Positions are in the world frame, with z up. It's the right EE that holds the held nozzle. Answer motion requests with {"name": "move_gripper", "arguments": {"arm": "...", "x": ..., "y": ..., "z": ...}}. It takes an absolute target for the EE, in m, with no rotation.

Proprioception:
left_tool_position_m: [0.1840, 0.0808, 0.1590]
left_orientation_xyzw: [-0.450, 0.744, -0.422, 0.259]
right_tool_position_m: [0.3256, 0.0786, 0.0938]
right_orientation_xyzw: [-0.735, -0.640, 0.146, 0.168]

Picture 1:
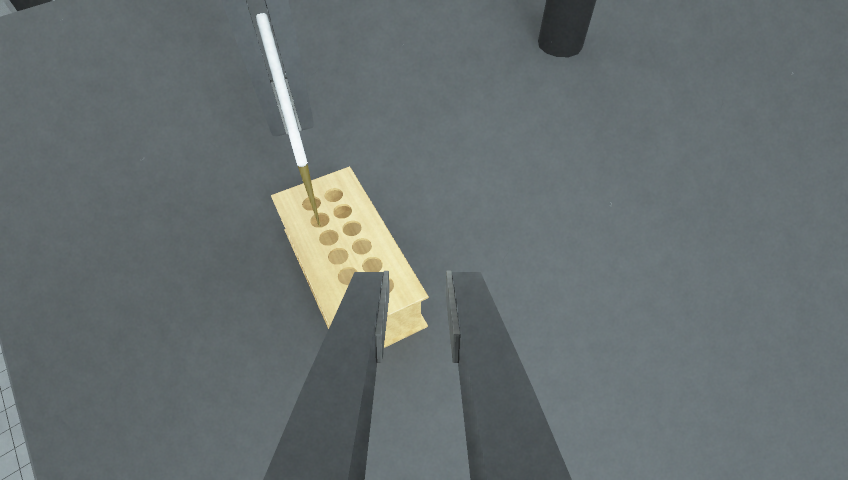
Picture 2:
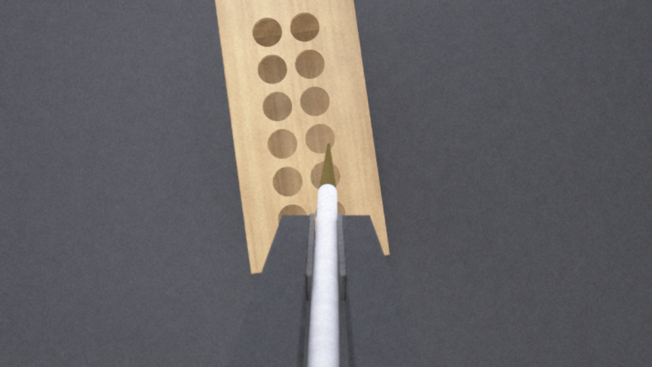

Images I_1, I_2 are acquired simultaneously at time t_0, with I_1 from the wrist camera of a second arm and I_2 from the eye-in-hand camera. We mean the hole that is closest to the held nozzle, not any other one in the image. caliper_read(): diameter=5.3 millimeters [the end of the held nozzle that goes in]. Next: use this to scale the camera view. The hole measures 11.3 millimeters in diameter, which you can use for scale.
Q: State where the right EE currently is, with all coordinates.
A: [0.3256, 0.0786, 0.0938]

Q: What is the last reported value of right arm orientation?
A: [-0.735, -0.640, 0.146, 0.168]

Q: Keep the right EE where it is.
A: {"name": "move_gripper", "arguments": {"arm": "right", "x": 0.3256, "y": 0.0786, "z": 0.0938}}

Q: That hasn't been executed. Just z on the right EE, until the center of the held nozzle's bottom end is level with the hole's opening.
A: {"name": "move_gripper", "arguments": {"arm": "right", "x": 0.3256, "y": 0.0786, "z": 0.0854}}
